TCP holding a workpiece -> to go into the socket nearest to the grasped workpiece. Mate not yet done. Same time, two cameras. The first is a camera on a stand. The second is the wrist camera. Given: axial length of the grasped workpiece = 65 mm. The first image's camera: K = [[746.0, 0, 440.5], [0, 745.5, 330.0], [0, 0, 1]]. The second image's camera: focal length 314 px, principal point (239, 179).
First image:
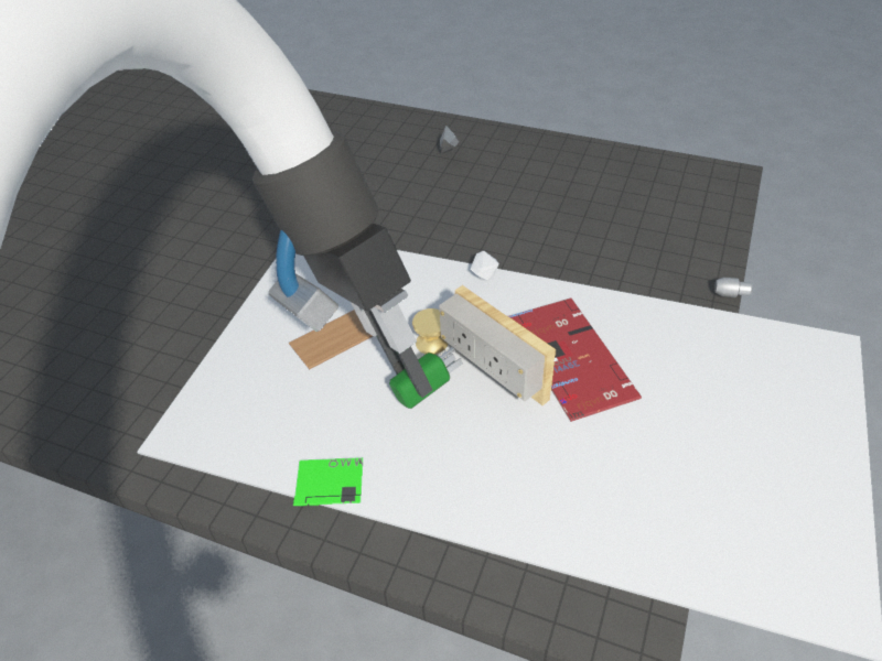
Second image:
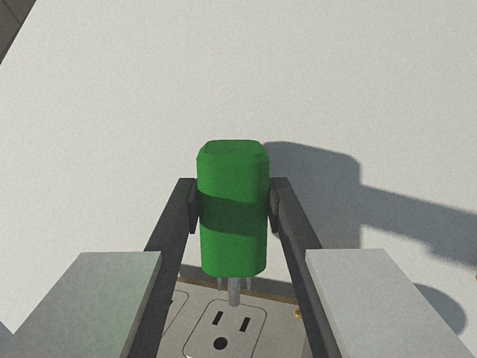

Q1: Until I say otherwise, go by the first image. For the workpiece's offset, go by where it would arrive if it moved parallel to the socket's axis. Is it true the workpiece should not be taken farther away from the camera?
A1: Yes
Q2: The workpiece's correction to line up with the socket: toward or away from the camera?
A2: Toward
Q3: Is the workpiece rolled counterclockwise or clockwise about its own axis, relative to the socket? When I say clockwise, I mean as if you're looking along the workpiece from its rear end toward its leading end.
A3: counterclockwise
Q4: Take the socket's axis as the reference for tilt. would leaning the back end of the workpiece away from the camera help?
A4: no
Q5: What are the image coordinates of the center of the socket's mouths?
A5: (464, 340)
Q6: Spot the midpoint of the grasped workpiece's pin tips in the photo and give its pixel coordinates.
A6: (455, 353)
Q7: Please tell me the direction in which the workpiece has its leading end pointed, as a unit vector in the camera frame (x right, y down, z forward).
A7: [0.78, -0.55, 0.30]
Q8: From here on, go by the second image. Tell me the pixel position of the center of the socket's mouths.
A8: (226, 331)
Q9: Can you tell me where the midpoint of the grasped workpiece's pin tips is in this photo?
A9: (234, 294)
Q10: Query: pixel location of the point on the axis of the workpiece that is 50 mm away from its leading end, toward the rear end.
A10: (233, 184)
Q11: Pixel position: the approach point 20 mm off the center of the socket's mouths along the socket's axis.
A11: (218, 294)
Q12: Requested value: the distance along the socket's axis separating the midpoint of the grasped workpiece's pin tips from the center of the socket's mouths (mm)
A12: 9.8 mm
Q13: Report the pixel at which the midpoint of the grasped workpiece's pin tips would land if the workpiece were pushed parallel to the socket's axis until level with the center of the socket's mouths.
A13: (237, 311)
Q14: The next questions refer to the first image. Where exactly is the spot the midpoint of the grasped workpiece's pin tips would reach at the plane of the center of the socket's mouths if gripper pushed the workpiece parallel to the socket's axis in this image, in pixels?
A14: (463, 348)
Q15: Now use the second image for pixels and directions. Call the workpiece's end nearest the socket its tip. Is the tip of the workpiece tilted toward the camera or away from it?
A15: toward
